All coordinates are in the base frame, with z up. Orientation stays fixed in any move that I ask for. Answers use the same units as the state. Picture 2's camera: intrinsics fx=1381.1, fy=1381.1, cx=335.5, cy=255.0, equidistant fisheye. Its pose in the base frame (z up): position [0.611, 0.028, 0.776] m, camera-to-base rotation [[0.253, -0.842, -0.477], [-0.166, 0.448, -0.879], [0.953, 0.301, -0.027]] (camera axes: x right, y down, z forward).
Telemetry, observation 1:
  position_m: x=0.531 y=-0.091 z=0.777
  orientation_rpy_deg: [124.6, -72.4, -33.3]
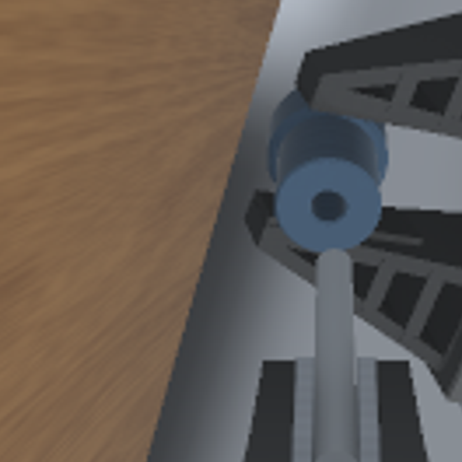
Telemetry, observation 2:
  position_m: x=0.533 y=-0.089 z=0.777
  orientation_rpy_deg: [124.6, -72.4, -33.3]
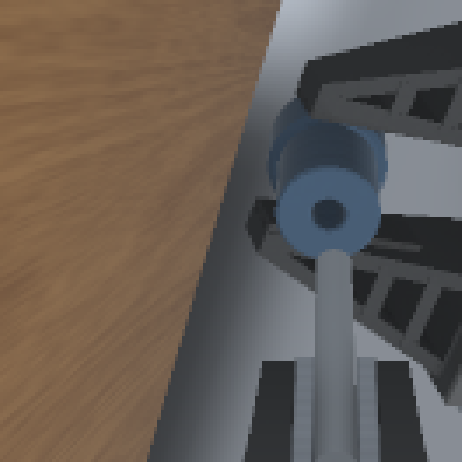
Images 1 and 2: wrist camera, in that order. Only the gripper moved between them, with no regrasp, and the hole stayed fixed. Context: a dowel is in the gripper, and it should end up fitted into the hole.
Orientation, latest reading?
[124.6, -72.4, -33.3]
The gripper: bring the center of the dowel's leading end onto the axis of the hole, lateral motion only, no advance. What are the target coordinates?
x=0.527 y=-0.089 z=0.778
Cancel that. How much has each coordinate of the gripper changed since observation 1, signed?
x=0.002 y=0.002 z=0.000
